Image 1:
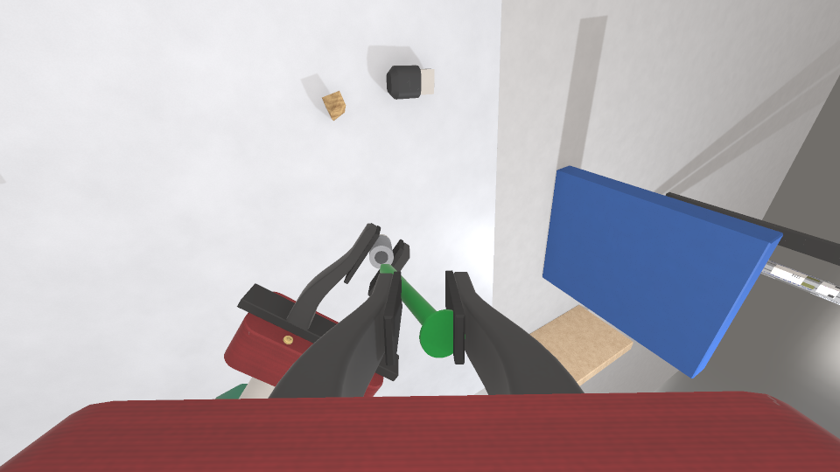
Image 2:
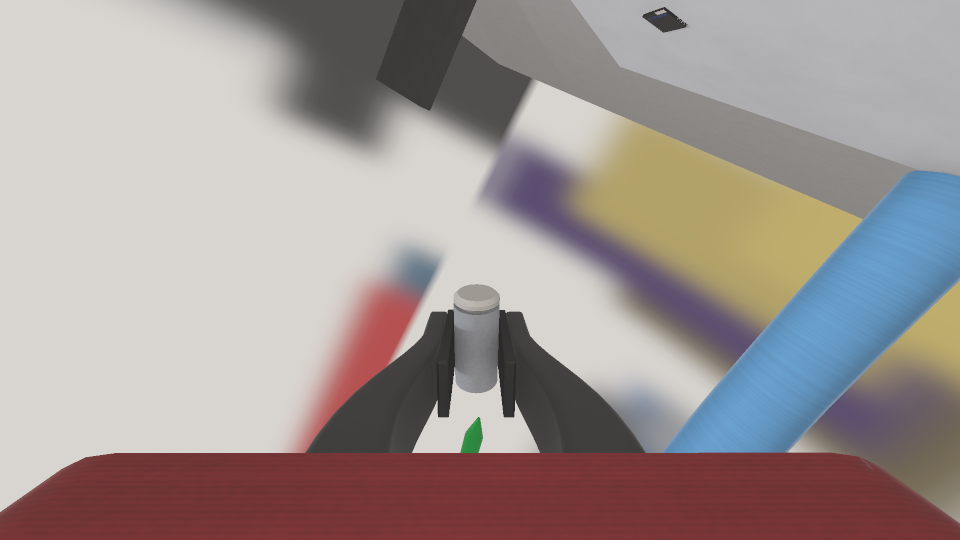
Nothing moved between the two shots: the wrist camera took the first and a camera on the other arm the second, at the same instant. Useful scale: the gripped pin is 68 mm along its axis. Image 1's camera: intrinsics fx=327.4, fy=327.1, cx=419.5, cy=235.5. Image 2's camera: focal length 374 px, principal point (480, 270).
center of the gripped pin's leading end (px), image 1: (381, 264)
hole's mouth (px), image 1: (381, 257)
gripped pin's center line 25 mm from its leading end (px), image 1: (397, 282)
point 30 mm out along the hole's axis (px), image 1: (382, 278)
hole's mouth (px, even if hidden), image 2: (476, 378)
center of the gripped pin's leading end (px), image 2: (478, 418)
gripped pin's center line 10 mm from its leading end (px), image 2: (473, 438)
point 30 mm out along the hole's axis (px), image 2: (476, 455)
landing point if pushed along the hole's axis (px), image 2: (479, 376)
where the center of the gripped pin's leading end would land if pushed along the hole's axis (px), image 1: (381, 255)

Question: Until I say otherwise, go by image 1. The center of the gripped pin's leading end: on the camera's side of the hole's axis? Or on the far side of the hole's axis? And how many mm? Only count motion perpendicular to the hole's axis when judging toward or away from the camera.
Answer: 1.2 mm to the camera's side

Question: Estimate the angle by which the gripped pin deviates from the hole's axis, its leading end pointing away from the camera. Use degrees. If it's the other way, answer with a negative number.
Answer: 1

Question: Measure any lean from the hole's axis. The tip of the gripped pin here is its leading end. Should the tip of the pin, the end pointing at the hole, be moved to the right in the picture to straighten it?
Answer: Yes

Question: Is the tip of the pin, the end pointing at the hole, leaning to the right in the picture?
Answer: No

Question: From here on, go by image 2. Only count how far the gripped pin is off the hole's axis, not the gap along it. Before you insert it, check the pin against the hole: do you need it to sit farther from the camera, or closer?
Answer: Closer

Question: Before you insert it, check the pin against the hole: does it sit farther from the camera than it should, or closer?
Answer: Farther
